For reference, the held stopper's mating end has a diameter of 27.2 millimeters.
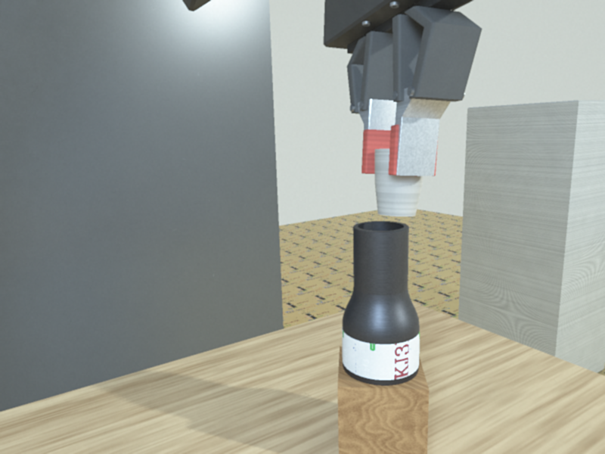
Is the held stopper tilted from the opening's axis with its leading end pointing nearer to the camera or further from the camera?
Nearer
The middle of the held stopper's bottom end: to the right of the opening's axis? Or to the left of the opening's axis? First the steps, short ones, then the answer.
Leading end at (396, 214), opening at (380, 226)
Gap along the axis ≈ 8.5 mm
Pushed straight in, it lands at (396, 228)
Its miss has a component of 15.6 px to the right
Scale that way ≈ 1.69 px/mm
Offset = 15.6 / 1.69 = 9.2 mm
=> Right
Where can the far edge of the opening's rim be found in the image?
(381, 221)
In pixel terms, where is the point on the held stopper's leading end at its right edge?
(415, 215)
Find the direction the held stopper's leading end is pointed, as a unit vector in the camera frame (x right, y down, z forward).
[-0.02, 0.99, 0.14]
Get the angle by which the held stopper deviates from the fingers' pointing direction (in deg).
0
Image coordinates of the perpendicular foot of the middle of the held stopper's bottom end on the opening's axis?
(380, 212)
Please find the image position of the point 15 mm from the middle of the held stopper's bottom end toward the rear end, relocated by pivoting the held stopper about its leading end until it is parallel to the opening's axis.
(396, 189)
